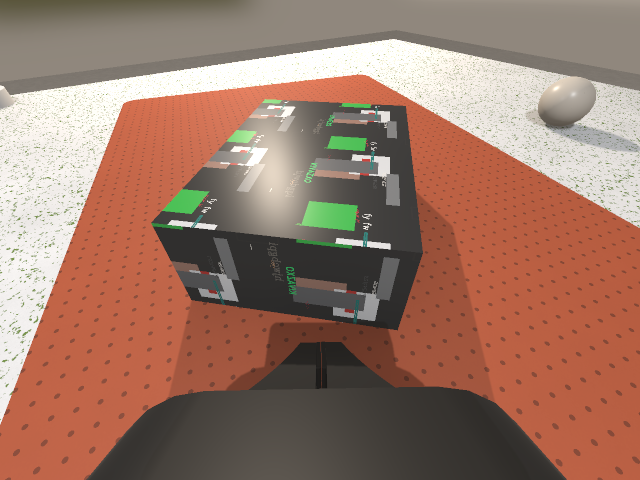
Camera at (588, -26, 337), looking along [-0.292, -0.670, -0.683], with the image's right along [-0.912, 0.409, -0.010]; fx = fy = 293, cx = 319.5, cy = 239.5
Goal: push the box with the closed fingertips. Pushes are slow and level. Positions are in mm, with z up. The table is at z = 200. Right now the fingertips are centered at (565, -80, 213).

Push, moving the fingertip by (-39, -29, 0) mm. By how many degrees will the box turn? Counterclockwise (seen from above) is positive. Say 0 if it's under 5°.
10

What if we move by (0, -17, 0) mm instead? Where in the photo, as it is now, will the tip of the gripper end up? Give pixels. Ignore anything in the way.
(307, 325)

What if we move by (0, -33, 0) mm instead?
(294, 300)

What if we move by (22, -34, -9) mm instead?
(253, 323)

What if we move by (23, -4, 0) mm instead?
(267, 371)
